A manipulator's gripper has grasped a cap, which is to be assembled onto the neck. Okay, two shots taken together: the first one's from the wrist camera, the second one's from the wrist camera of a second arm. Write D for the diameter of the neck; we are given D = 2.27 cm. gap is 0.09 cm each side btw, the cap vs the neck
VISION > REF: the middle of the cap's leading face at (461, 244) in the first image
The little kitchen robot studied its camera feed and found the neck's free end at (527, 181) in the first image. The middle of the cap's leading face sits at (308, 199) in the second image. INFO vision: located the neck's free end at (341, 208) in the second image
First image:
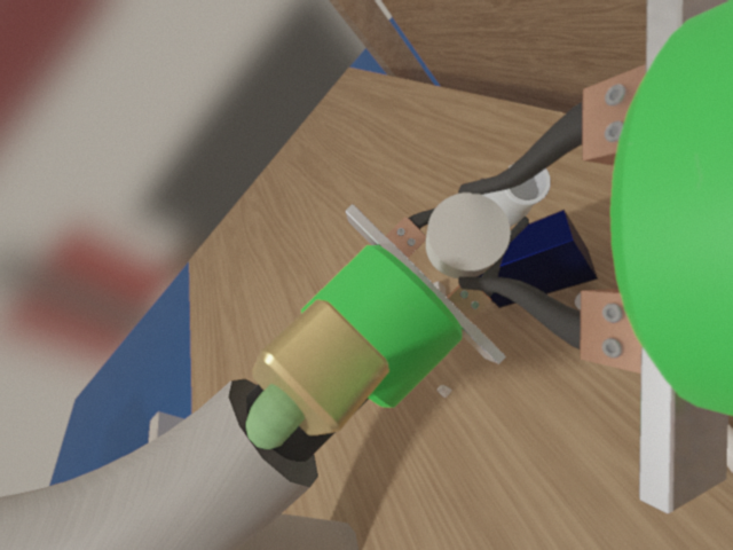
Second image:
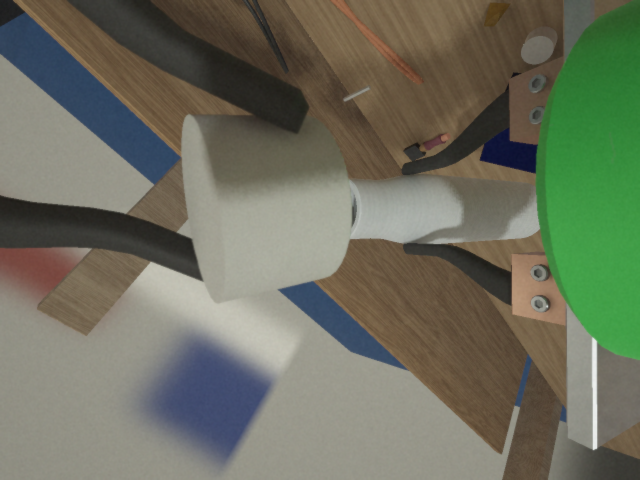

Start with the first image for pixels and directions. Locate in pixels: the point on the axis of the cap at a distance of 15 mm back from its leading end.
(467, 233)
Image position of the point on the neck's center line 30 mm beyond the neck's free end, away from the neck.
(551, 161)
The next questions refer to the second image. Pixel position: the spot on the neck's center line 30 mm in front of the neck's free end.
(265, 208)
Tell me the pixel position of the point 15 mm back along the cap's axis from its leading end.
(219, 210)
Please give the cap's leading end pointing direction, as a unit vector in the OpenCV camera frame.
[0.87, -0.16, 0.46]
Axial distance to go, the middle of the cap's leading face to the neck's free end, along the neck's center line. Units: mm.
44.3 mm
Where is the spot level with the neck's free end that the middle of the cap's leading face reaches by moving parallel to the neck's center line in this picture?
(470, 203)
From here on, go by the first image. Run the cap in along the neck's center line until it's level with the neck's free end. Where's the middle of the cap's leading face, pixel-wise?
(446, 255)
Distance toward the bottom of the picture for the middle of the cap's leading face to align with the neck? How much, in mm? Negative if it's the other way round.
-35.9
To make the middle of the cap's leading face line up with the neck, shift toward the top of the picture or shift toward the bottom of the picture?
up
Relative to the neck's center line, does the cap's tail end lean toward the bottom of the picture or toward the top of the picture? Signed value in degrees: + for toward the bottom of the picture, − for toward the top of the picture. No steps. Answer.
-7
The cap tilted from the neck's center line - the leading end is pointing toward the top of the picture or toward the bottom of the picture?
down
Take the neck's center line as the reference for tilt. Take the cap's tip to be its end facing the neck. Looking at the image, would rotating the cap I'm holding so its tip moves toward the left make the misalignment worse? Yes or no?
No
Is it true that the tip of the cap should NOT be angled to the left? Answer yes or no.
no
